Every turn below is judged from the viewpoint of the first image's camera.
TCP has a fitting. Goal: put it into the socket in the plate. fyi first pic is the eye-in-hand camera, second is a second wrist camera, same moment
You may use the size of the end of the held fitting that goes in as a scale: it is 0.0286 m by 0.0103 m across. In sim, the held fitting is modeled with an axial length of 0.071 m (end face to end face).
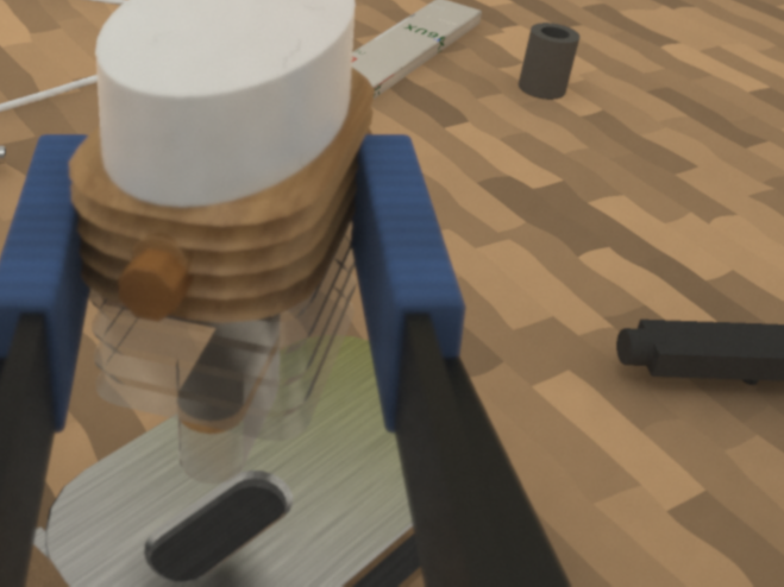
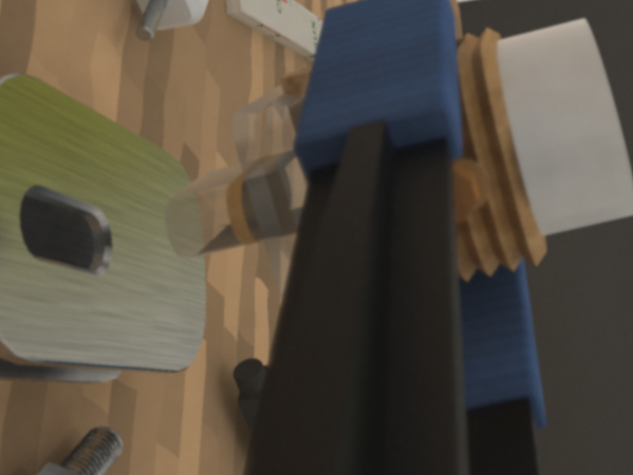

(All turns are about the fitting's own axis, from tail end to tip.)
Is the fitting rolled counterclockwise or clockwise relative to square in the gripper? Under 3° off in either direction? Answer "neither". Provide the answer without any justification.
Clockwise
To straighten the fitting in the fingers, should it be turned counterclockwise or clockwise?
Counterclockwise
